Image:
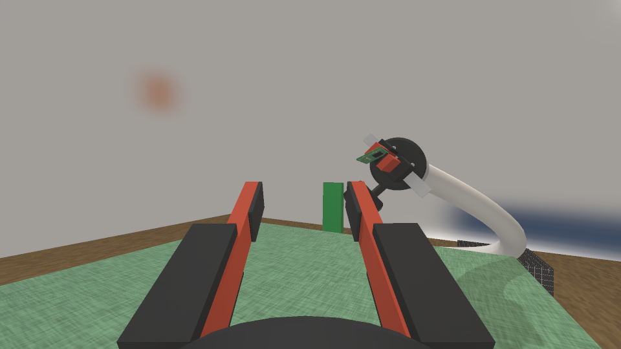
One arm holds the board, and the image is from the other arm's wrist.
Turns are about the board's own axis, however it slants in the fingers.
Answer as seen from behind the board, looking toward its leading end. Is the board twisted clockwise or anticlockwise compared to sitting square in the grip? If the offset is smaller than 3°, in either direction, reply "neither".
Anticlockwise

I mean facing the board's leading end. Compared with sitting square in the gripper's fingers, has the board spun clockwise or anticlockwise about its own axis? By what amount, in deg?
19° clockwise

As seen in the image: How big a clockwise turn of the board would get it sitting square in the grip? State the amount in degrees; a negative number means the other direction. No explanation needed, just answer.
-19
